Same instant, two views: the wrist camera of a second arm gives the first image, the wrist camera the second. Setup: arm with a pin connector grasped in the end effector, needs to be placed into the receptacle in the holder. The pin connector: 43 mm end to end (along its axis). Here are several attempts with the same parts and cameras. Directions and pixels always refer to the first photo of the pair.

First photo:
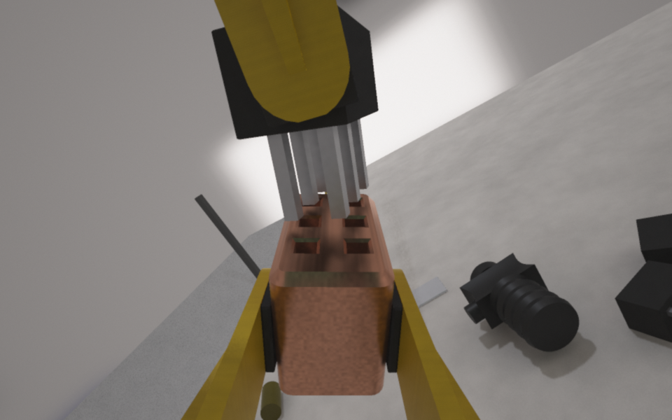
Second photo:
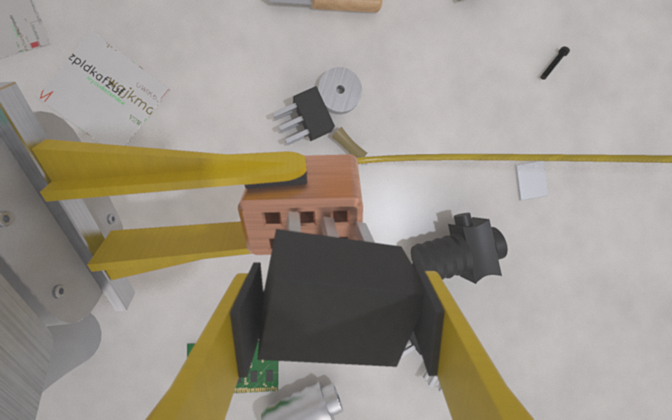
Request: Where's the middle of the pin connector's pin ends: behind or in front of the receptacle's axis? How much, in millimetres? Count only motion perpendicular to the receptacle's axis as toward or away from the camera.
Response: behind, 5.8 mm
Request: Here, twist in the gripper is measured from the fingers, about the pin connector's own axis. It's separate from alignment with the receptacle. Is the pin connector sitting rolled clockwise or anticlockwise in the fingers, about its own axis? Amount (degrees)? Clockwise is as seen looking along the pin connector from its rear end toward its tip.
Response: clockwise, 14 degrees
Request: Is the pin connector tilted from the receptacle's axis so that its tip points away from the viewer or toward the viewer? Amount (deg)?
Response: toward, 8 degrees
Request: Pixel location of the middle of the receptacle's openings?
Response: (331, 221)

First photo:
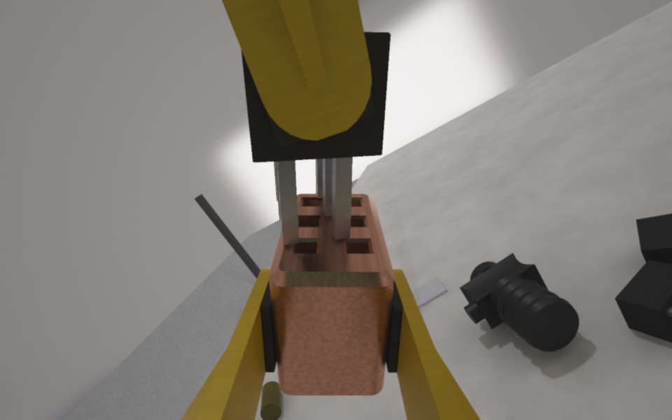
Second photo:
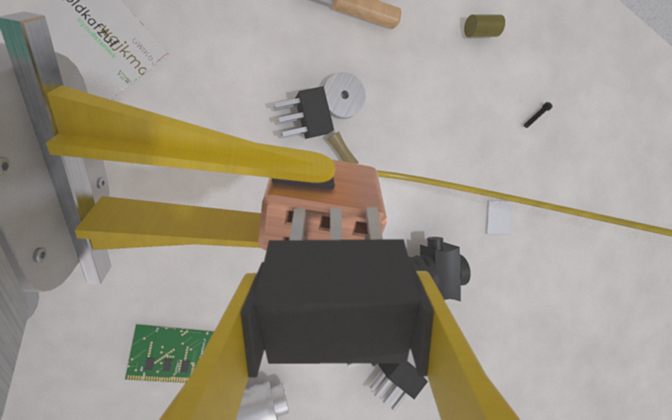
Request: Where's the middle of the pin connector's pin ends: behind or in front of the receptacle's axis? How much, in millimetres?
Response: behind, 2.6 mm
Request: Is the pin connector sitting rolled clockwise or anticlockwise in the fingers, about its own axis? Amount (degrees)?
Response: 0 degrees
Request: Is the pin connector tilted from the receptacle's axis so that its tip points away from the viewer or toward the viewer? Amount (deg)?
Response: 0 degrees
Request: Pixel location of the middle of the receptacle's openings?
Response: (331, 221)

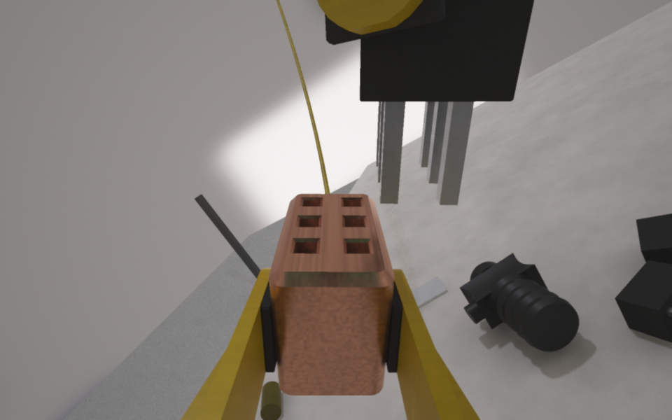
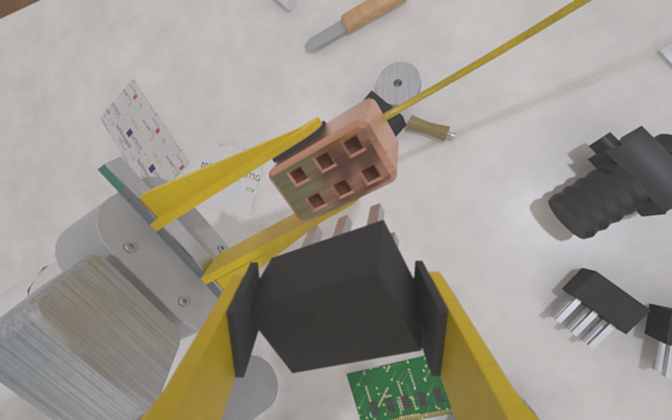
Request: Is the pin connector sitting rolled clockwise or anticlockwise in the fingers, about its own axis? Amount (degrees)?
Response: anticlockwise, 27 degrees
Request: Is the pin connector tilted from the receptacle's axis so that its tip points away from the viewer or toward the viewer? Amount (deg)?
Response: 0 degrees
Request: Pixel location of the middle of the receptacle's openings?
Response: (331, 221)
